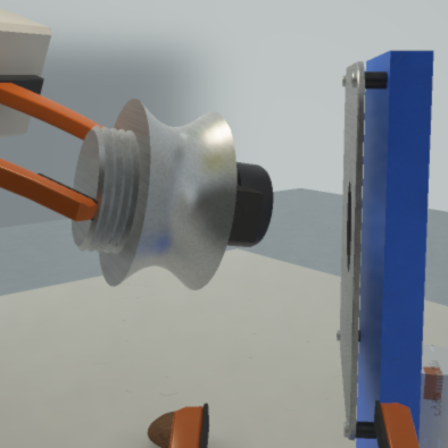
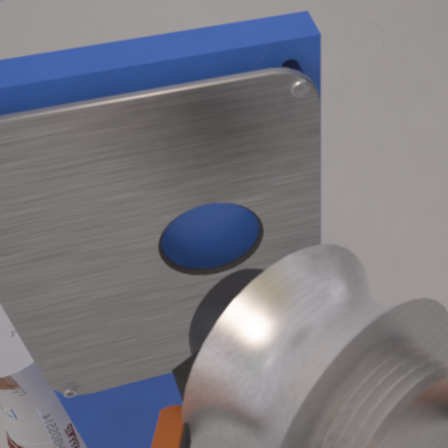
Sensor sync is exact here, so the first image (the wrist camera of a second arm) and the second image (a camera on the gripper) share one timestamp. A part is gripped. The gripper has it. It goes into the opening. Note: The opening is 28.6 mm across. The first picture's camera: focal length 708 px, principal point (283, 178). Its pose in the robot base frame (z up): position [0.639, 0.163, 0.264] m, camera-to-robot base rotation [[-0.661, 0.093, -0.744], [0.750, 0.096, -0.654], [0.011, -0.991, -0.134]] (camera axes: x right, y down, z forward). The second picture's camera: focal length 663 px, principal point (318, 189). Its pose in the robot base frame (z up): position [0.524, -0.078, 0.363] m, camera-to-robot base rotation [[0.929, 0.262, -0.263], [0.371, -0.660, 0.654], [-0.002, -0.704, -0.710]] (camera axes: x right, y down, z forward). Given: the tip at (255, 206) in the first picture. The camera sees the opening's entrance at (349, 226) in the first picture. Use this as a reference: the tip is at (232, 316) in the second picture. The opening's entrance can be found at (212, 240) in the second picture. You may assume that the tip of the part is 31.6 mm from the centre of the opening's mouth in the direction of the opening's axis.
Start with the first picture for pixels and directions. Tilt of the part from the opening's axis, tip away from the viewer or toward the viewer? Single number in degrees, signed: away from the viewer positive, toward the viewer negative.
+30
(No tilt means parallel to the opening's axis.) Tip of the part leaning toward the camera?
No
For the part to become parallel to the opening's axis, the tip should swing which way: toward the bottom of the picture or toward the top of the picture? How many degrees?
Up, 4°
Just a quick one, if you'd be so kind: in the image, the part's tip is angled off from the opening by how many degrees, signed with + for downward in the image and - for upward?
+4°
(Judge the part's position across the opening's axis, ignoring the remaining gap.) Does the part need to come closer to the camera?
No.
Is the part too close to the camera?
Yes.
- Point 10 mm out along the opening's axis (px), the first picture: (319, 226)
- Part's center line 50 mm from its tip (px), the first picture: (107, 190)
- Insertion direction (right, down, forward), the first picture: [1.00, 0.02, -0.05]
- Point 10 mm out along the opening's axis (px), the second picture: (218, 267)
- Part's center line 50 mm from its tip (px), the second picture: (385, 434)
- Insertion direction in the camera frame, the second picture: [-0.29, -0.68, 0.67]
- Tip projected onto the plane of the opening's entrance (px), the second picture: (209, 225)
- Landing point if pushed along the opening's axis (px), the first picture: (349, 207)
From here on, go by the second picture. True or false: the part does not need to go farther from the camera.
False
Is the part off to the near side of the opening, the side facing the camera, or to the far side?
near
